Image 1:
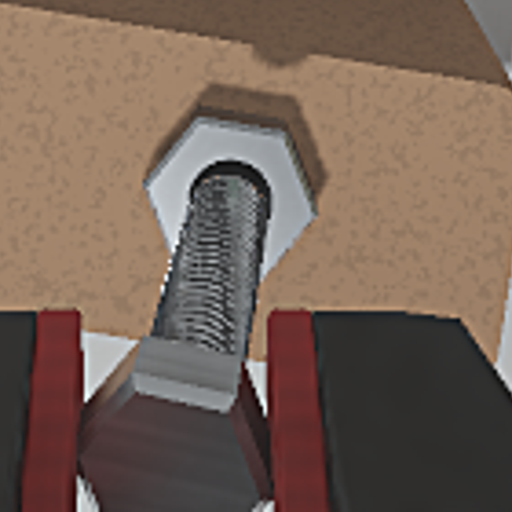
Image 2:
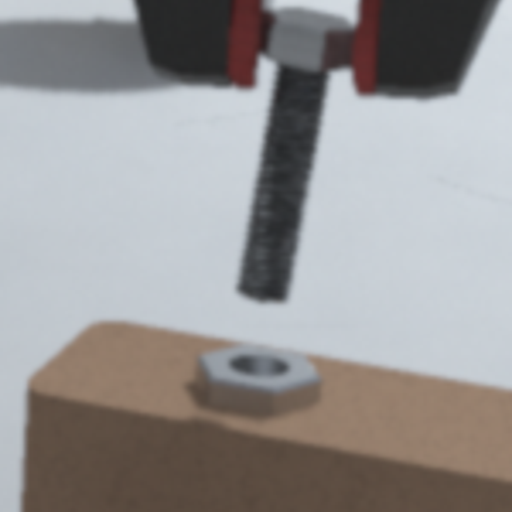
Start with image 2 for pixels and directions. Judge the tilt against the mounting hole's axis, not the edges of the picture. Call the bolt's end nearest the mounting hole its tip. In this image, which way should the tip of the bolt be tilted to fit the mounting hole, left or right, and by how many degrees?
Right, 5 degrees
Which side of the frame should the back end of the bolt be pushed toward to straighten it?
Left
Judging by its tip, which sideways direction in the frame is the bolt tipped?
Left
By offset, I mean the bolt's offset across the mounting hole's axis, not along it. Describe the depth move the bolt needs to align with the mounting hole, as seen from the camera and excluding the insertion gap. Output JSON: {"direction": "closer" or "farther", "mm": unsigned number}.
{"direction": "farther", "mm": 3}
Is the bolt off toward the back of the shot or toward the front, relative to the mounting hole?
Toward the front
